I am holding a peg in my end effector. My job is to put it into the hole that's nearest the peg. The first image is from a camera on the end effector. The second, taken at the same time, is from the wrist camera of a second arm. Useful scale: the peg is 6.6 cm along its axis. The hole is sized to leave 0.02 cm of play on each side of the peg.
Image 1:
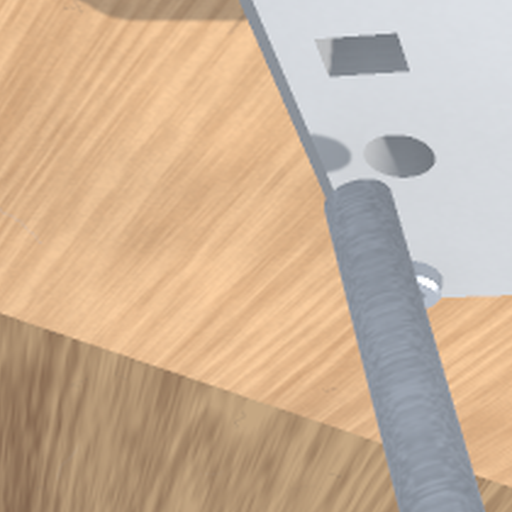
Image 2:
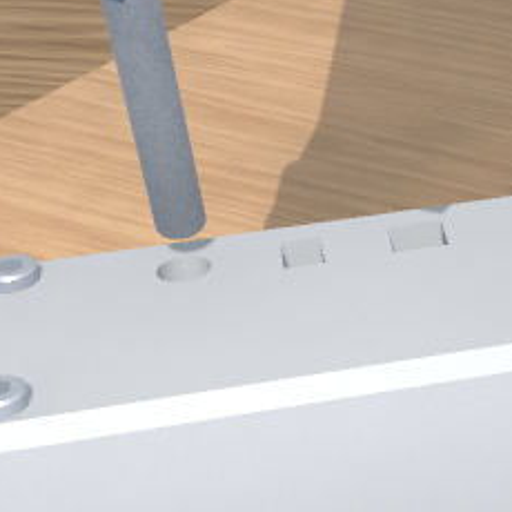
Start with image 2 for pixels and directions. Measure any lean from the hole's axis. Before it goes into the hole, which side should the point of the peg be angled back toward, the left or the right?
It should be angled back toward the left.
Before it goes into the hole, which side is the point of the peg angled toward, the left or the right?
It's angled toward the right.
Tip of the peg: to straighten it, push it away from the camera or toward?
Toward
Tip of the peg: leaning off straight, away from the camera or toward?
Away
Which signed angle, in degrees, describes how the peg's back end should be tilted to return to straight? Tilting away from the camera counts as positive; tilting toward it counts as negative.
+19°
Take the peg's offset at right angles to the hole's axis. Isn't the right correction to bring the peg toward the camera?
Yes
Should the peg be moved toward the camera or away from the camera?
toward the camera
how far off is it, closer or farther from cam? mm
farther, 3 mm
